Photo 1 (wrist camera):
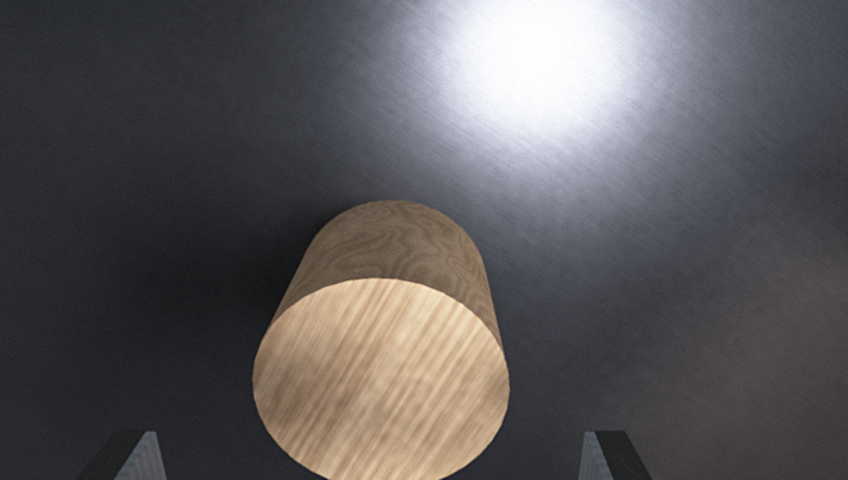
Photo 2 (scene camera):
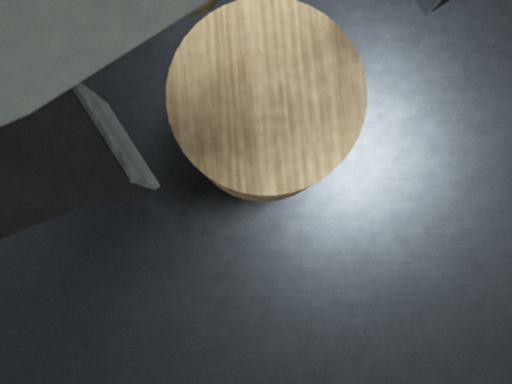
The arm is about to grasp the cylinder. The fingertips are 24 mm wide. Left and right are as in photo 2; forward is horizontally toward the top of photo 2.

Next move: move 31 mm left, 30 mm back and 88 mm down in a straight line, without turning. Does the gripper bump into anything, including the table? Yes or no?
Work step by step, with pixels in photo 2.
Path of the gripper's tip: (267, 59) to (185, 199)
Height above the table: 81 mm to -7 mm
After 31 mm, a finger hits the cylinder at (318, 19).
Answer: Yes
